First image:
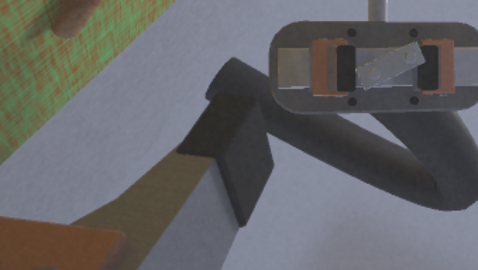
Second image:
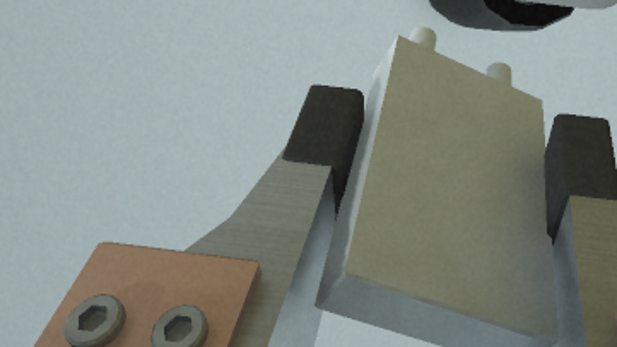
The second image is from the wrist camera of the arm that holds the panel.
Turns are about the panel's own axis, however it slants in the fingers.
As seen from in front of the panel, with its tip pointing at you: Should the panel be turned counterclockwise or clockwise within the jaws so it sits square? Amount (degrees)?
Clockwise, 24.4°
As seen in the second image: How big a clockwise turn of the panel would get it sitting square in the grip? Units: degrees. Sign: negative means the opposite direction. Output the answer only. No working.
-24.4
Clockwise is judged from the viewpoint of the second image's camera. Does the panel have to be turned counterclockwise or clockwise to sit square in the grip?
Counterclockwise
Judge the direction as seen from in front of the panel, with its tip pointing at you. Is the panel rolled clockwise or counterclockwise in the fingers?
Counterclockwise
